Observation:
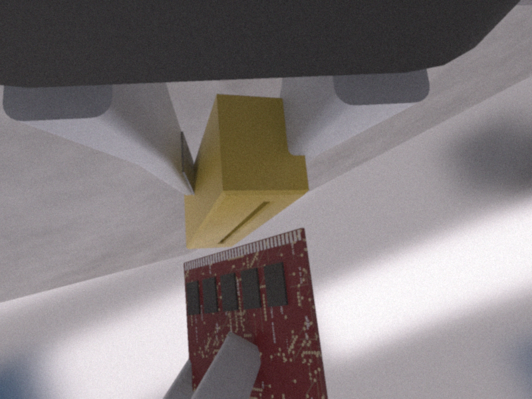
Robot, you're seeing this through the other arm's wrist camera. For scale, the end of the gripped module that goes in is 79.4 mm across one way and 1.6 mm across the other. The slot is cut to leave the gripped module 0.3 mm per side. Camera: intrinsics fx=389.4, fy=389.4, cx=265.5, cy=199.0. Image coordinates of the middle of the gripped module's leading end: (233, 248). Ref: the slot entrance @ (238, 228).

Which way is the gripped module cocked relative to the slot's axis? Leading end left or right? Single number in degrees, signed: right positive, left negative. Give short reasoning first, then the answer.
Leading end at (233, 248)
30 mm back along its center line: (240, 324)
If it were straight, that would be at (238, 324)
The difference has a component of 1.5 px right
At about 2.57 px/mm, that's 1.5 / 2.57 = 0.6 mm
Its tail end leans asin(0.6 / 30) = 1° that way, so its leading end points left
So: -1

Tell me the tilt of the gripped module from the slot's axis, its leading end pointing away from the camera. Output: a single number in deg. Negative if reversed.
1

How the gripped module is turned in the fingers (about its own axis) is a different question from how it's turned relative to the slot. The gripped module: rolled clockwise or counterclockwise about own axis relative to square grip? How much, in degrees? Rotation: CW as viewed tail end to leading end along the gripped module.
clockwise, 25 degrees

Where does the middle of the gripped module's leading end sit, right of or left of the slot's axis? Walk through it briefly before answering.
Leading end at (233, 248), slot at (238, 228)
Gap along the axis ≈ 6.0 mm
Pushed straight in, it lands at (232, 233)
Its miss has a component of 6.8 px left
Scale that way ≈ 2.52 px/mm
Offset = 6.8 / 2.52 = 2.7 mm
So: left

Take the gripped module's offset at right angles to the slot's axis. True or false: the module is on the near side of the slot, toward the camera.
False

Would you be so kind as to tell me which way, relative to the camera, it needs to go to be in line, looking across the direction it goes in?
Toward the camera

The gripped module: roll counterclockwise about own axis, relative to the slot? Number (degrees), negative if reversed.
-25

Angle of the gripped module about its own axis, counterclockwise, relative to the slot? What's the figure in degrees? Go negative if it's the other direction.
-25

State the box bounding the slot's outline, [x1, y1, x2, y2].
[218, 203, 271, 243]

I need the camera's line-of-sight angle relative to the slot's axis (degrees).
80 degrees

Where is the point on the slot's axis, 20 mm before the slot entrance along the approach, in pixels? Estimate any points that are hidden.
(242, 281)

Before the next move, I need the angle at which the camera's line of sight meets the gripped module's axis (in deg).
82 degrees

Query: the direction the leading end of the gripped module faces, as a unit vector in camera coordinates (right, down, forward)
[-0.11, -0.96, 0.26]
